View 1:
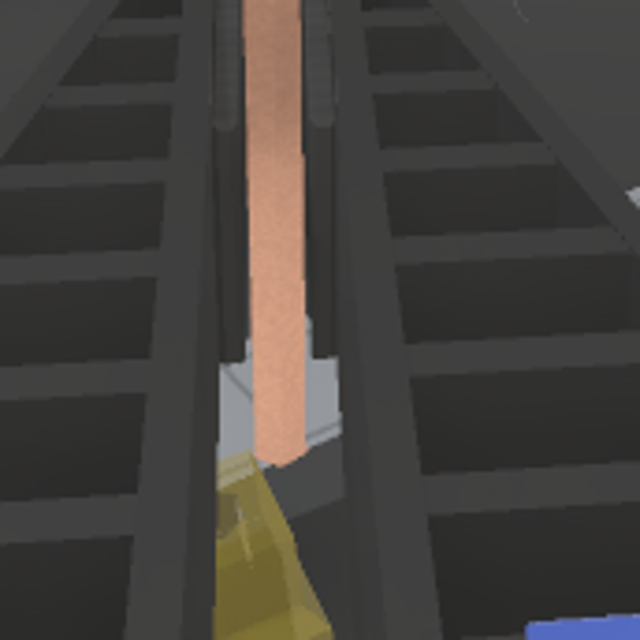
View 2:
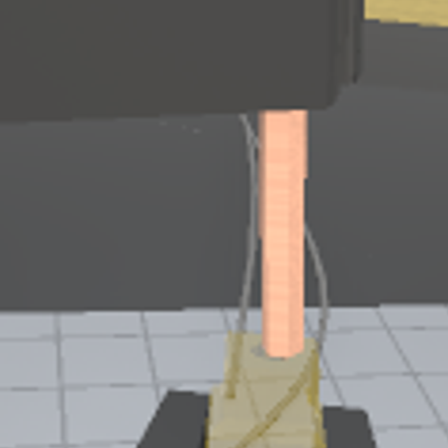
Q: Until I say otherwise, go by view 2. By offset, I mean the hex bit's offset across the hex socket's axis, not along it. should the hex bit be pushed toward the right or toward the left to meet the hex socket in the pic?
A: toward the left

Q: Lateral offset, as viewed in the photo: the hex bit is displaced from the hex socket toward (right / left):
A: Right

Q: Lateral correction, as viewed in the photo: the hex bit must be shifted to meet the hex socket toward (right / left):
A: Left

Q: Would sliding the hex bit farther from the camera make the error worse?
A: No

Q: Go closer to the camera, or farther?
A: Farther.

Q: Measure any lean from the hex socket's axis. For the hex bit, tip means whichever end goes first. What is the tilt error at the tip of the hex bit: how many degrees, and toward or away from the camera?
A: 5° away from the camera

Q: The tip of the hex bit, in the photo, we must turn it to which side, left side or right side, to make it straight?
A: left

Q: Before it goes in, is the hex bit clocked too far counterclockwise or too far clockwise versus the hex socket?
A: clockwise

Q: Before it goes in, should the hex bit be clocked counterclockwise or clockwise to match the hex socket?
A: counterclockwise

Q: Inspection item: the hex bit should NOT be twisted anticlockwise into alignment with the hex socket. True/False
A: False
